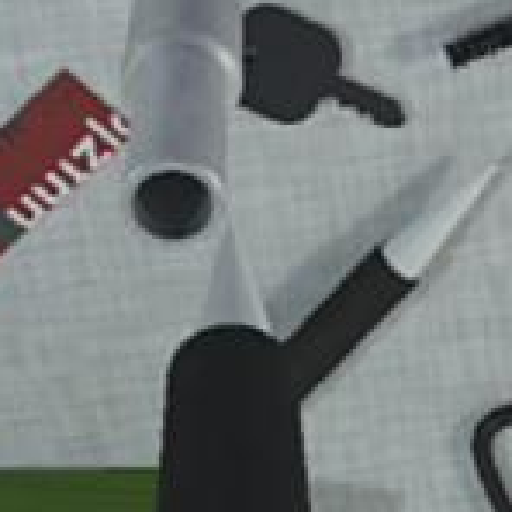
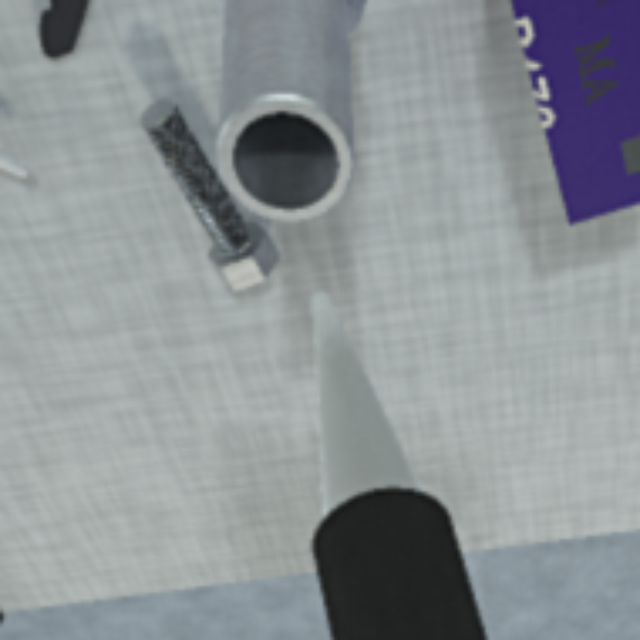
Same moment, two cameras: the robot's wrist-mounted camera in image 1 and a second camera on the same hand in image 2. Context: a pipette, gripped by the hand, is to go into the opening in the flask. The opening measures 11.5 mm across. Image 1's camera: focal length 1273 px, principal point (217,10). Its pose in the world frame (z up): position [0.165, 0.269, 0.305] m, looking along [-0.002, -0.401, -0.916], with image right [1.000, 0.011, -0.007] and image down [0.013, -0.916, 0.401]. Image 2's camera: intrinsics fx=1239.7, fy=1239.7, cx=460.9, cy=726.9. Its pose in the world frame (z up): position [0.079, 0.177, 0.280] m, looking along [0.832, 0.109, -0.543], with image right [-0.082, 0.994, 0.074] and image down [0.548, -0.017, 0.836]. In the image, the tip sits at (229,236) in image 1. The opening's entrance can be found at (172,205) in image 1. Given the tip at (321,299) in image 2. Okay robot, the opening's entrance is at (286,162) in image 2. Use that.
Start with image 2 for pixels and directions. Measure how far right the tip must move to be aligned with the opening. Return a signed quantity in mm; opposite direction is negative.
-3.7
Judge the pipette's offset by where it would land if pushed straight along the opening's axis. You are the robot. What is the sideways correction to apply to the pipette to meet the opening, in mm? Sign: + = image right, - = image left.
-3.7 mm
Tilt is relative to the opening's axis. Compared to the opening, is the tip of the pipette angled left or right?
Left.
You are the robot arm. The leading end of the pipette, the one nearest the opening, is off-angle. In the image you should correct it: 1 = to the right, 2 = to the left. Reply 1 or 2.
1
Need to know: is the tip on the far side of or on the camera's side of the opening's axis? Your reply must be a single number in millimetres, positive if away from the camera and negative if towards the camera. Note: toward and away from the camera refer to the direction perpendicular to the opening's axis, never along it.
7.8
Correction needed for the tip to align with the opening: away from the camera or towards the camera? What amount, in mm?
Towards, 7.8 mm
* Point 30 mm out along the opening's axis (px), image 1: (162,345)
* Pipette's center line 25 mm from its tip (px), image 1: (231,334)
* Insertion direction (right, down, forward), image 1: [0.01, -0.40, 0.92]
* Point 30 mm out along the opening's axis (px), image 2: (285,348)
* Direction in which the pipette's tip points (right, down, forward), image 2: [-0.23, -0.82, 0.52]
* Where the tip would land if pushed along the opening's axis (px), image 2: (319,227)
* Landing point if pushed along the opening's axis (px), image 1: (229,184)
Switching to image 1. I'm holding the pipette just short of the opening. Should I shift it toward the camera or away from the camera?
I should shift it away from the camera.
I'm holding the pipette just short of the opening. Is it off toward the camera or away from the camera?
It's off toward the camera.
